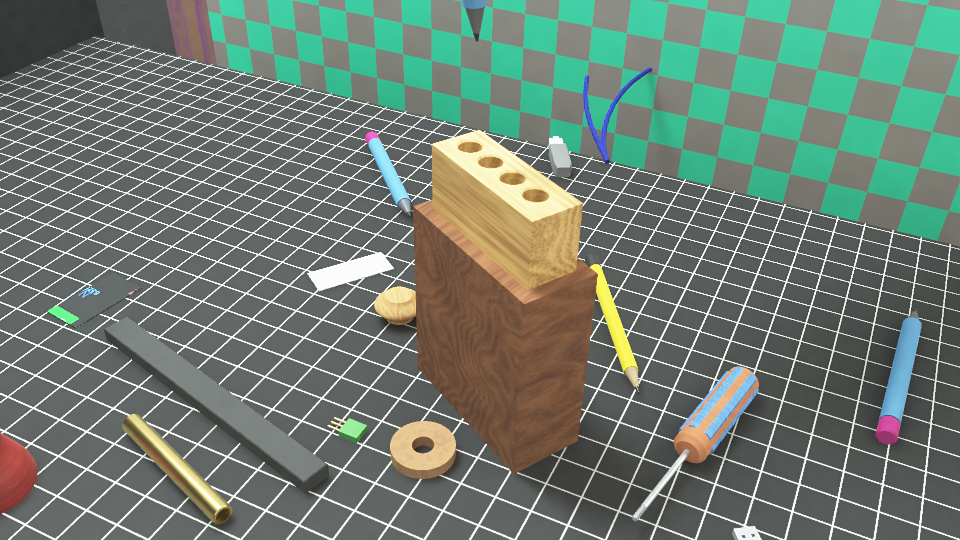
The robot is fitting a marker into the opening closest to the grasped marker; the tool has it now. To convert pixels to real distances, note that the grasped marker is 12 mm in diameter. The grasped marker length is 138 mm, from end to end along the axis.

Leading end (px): (476, 41)
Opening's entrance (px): (470, 146)
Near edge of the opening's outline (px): (470, 151)
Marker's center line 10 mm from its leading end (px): (475, 21)
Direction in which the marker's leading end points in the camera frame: [0.05, 0.79, 0.61]

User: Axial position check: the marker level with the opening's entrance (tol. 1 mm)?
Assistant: No
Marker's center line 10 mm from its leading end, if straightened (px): (477, 21)
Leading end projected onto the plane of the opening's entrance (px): (475, 146)

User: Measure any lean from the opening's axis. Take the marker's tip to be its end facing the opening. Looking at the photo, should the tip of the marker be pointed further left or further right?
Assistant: It should be pointed further left.

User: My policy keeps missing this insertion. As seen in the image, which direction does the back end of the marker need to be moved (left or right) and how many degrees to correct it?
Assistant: Right, 4.2 degrees

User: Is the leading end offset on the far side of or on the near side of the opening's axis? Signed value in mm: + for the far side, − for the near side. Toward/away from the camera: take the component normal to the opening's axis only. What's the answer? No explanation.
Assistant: 0

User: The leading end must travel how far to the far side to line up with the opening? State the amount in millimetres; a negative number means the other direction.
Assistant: 0

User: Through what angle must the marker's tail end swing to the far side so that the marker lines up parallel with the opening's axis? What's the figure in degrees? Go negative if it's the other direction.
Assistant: 0.6
